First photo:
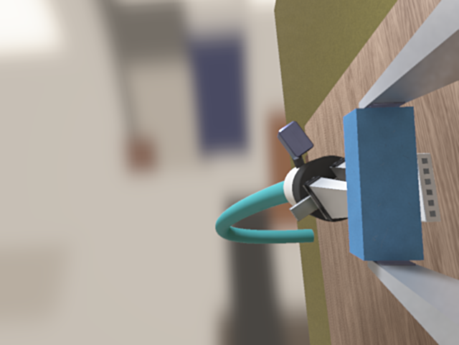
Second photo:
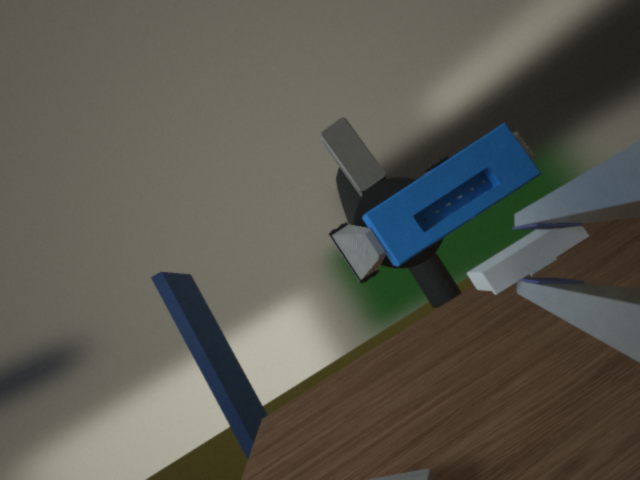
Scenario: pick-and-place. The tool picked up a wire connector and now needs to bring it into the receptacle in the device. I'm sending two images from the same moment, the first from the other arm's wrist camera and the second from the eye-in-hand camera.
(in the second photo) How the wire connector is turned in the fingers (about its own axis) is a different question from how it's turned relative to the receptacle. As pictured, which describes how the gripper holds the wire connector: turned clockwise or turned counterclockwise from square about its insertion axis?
It's held turned counterclockwise from square.

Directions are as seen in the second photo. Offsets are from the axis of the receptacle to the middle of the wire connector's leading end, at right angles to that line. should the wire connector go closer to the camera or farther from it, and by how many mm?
closer to the camera, 14.7 mm

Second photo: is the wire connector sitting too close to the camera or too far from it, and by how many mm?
too far from the camera, 14.7 mm

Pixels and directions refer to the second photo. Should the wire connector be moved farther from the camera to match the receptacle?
No

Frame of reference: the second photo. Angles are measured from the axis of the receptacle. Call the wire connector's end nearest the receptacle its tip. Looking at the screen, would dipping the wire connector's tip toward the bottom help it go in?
No

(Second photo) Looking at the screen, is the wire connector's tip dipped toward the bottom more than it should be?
Yes

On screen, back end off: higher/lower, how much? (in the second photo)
Higher, 3°

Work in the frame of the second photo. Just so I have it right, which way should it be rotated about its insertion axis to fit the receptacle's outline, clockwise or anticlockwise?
Anticlockwise

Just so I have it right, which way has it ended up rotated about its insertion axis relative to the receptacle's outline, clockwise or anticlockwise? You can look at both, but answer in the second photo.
Clockwise

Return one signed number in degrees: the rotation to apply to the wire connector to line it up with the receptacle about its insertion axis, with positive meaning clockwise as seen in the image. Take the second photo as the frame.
-2

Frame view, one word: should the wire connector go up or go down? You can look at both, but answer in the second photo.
up

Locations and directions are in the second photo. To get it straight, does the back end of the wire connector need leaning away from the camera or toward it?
Toward the camera

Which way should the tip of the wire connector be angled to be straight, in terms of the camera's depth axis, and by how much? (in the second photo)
Away from the camera, 3°
